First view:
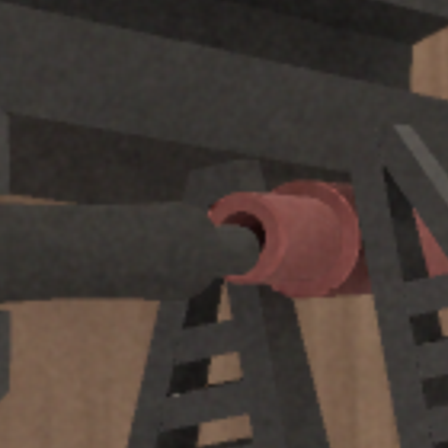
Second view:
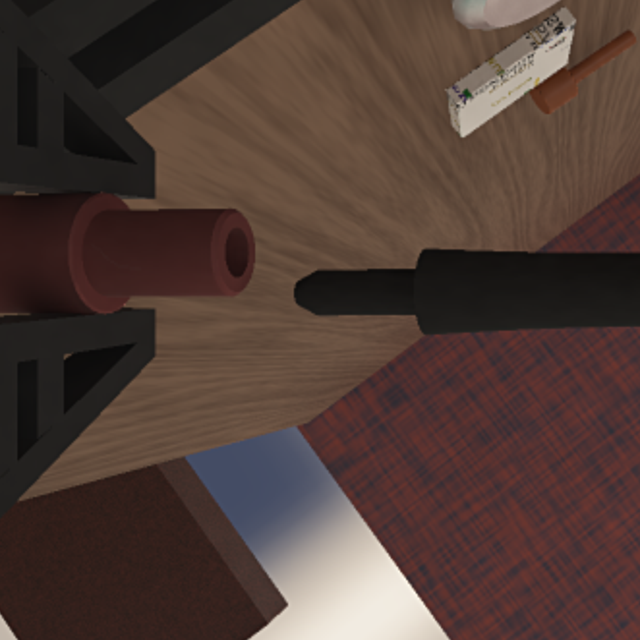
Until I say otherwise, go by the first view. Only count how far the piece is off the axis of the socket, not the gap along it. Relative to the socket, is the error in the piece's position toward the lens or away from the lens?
Toward the lens
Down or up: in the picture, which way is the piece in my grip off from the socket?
down
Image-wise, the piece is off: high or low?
Low
